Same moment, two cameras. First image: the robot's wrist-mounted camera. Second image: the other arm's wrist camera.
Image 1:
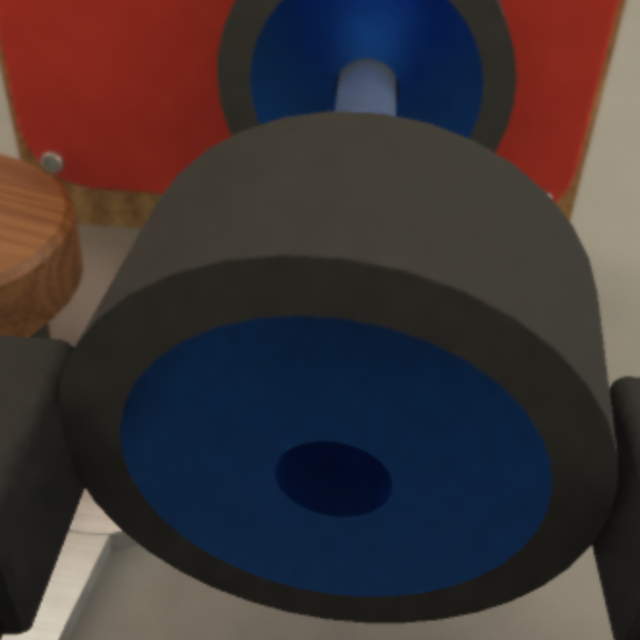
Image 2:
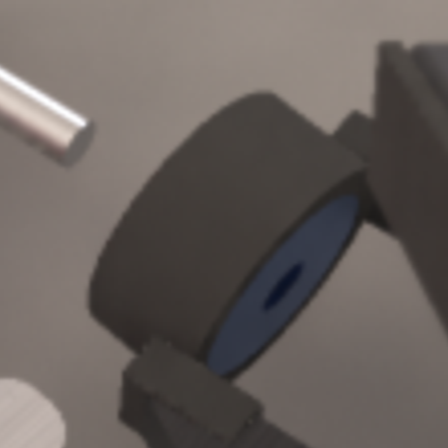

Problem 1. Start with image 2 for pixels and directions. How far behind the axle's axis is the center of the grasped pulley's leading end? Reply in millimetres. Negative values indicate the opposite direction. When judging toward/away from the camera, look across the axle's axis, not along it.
2
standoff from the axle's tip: 19 mm
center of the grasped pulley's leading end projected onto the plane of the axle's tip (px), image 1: (369, 221)
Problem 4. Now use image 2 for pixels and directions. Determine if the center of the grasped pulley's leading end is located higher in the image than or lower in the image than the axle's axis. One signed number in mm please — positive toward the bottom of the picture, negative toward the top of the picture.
0
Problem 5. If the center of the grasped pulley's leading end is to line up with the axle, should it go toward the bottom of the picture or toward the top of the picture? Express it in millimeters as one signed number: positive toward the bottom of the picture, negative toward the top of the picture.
0
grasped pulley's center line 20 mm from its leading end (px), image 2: (282, 285)
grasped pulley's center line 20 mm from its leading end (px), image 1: (333, 478)
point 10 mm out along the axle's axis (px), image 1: (356, 259)
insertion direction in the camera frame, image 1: [0.00, -0.64, 0.77]
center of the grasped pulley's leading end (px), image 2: (182, 205)
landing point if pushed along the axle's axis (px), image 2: (83, 144)
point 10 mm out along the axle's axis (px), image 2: (130, 176)
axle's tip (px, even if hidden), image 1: (359, 212)
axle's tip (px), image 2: (79, 145)
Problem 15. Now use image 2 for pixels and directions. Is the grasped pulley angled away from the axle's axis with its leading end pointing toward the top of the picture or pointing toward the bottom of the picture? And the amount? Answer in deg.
up, 7°
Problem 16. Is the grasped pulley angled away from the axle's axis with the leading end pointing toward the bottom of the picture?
no
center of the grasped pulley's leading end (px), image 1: (365, 319)
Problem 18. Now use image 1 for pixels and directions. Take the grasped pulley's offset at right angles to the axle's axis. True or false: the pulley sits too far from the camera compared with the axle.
True
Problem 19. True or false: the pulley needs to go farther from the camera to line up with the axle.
False
